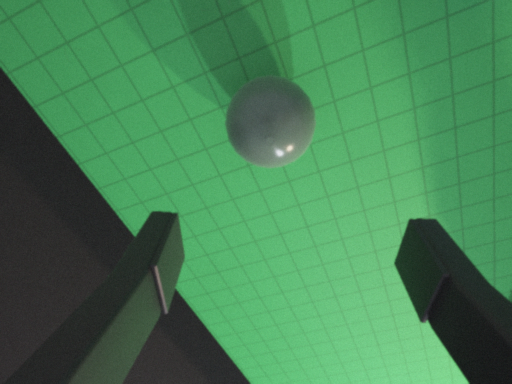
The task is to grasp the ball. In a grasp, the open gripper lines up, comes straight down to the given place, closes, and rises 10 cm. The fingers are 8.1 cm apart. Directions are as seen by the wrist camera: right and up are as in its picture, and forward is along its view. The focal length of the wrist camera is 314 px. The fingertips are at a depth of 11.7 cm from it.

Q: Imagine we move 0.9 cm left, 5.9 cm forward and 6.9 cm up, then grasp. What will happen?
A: It slips out of the fingers as they lift.
